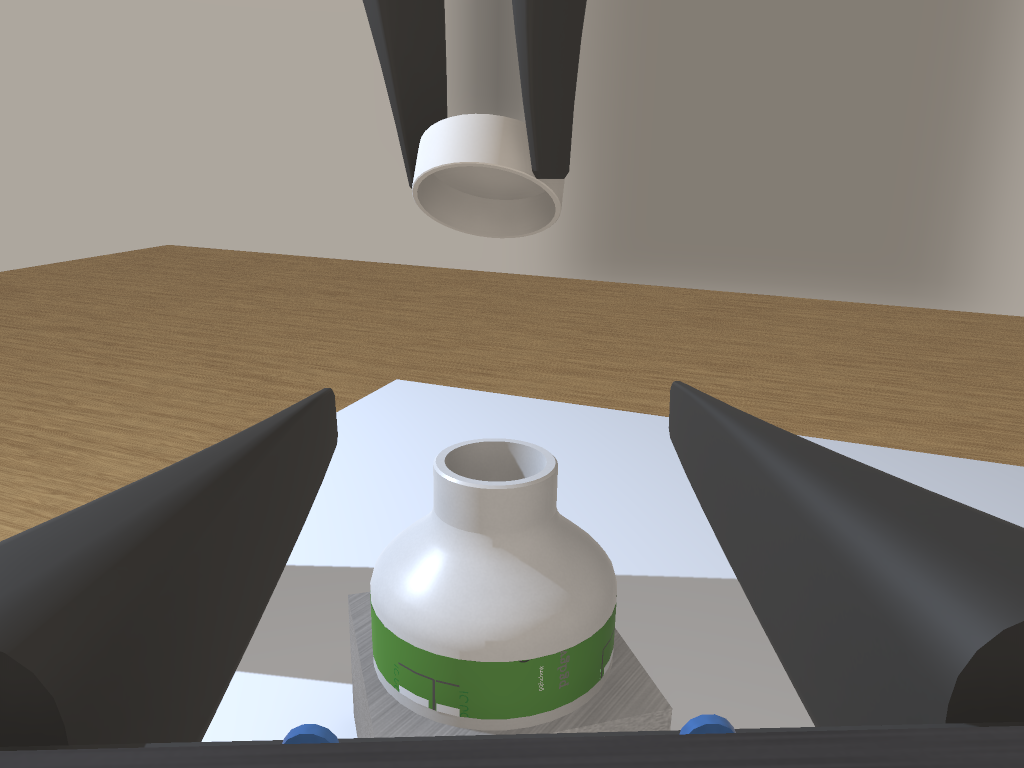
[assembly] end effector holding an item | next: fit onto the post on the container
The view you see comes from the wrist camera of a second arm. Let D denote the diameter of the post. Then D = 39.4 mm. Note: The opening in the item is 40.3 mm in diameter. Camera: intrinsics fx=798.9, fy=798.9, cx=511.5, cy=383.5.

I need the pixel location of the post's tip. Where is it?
(495, 460)
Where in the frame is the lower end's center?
(486, 204)
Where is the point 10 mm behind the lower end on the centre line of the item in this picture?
(490, 173)
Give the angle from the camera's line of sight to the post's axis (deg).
67
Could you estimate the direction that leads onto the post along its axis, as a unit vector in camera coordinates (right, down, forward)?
[-0.02, 0.95, 0.30]
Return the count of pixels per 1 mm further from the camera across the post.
1.2
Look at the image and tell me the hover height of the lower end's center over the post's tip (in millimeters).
78.9
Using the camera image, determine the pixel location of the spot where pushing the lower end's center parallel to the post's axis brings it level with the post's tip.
(484, 456)
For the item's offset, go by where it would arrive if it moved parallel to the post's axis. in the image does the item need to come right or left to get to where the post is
right
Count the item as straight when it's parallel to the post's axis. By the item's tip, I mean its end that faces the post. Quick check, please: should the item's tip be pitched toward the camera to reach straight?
No
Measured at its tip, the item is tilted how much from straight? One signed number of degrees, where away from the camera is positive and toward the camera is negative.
-33°
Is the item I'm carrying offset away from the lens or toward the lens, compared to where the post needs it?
It's offset away from the lens.
